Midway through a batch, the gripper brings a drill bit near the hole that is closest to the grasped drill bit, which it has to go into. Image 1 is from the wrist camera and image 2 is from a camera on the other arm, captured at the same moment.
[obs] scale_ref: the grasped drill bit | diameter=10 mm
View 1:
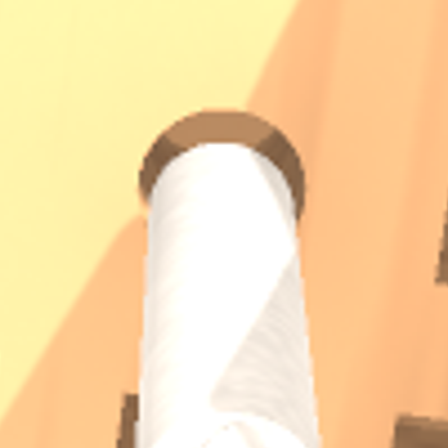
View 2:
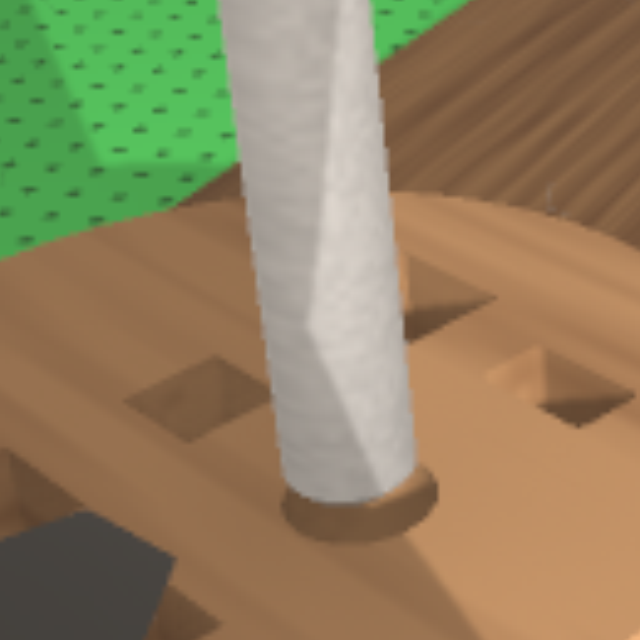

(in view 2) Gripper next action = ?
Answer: It's lined up and straight, so slide it straight in.
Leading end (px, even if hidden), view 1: (221, 207)
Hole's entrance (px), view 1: (221, 189)
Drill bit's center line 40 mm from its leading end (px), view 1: (227, 432)
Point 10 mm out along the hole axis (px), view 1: (223, 234)
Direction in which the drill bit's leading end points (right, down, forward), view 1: [0.01, -0.22, 0.98]
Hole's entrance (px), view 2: (360, 496)
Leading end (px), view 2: (351, 474)
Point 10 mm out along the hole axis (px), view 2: (346, 384)
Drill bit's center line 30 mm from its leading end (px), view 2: (307, 109)
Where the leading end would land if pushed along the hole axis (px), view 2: (353, 493)
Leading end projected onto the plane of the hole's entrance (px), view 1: (220, 200)
